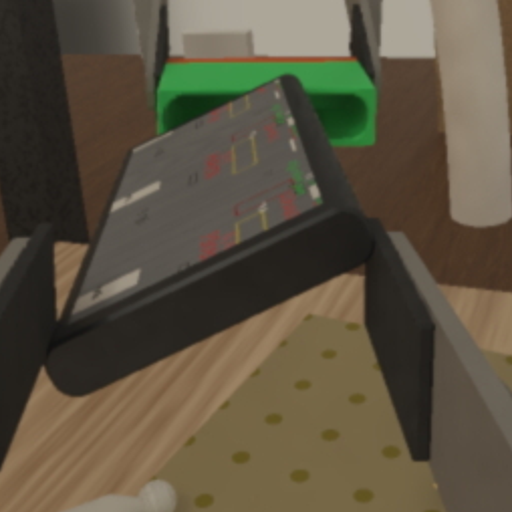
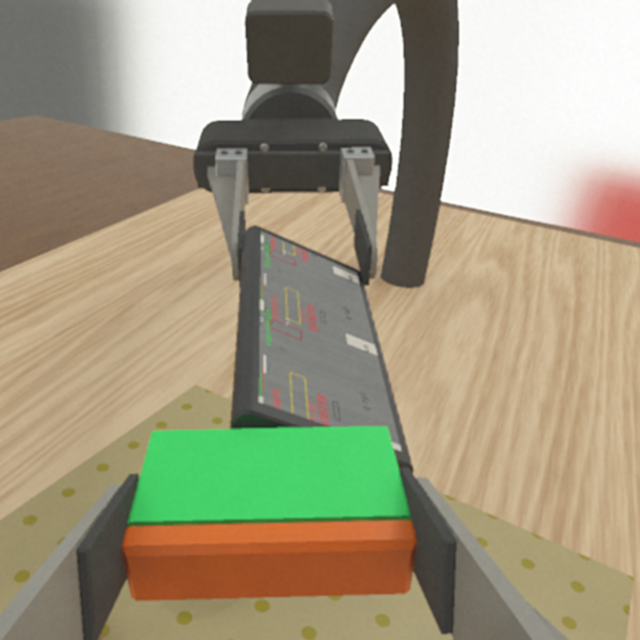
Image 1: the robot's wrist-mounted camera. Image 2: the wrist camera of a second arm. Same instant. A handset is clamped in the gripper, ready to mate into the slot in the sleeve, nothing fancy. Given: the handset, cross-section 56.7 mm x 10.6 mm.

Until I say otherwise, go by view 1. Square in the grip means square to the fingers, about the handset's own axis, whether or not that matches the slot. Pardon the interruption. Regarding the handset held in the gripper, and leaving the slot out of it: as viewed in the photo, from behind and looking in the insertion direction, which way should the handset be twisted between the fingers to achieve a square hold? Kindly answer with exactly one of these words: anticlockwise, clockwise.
clockwise
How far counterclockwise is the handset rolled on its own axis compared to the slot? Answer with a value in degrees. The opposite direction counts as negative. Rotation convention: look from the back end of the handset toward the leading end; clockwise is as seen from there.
25.8
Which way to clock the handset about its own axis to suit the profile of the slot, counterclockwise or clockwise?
clockwise
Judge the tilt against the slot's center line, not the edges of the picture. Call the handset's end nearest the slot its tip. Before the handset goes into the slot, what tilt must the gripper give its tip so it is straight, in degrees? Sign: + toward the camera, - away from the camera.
+4.2°
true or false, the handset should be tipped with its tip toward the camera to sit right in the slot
true
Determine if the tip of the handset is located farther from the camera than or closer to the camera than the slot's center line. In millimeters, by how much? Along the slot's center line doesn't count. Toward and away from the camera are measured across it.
farther, 1.2 mm
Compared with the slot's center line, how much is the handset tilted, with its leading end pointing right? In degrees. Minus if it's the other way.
-0.5
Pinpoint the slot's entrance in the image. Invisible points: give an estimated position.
x=267, y=118
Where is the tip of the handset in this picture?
x=214, y=126
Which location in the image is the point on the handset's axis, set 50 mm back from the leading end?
x=212, y=175
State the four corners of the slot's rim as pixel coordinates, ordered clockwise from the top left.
x=164, y=96, x=368, y=94, x=367, y=139, x=166, y=141
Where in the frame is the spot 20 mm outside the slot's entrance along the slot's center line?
x=270, y=139
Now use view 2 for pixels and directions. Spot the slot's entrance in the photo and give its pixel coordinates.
x=270, y=453
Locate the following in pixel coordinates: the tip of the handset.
x=325, y=452
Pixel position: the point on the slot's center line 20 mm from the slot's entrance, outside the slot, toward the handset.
x=270, y=410
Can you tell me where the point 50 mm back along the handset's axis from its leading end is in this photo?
x=314, y=351
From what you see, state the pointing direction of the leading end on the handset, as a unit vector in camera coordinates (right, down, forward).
[0.04, 0.60, -0.80]
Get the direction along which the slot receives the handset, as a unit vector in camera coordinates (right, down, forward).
[0.03, 0.54, -0.84]
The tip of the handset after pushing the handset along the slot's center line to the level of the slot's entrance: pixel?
x=326, y=457
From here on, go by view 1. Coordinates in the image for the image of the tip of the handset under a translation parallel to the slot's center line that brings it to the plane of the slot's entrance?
x=214, y=124
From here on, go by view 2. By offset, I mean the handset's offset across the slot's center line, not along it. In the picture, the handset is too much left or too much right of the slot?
Too much right
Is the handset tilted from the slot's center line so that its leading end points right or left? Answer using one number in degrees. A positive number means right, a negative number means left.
0.1
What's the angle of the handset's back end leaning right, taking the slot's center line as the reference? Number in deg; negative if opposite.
-0.1
